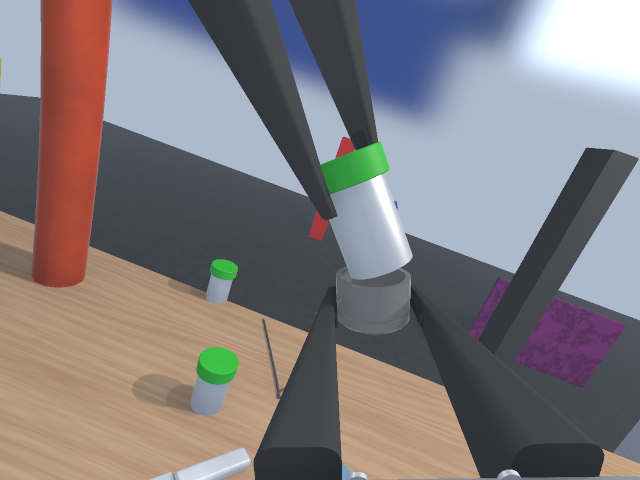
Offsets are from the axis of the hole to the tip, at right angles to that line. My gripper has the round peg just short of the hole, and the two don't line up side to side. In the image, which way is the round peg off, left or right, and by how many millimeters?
Right, 3.9 mm

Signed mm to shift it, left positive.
3.9 mm

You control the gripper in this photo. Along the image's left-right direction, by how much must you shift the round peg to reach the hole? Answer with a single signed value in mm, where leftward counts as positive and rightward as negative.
+3.9 mm

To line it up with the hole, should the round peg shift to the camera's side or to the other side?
the other side

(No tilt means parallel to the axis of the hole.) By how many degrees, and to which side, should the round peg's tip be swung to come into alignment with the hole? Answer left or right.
20 degrees, left

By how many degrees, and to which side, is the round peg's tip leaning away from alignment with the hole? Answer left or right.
20 degrees, right
